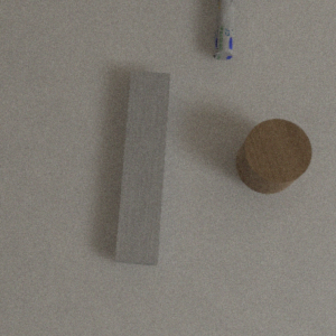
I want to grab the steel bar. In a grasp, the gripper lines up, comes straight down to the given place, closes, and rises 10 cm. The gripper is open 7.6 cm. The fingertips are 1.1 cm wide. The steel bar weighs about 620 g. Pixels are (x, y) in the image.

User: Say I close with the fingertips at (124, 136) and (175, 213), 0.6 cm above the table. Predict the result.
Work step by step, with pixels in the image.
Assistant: Way in: a finger hits the steel bar at (129, 128).
Answer: A finger hits the steel bar on the way in.
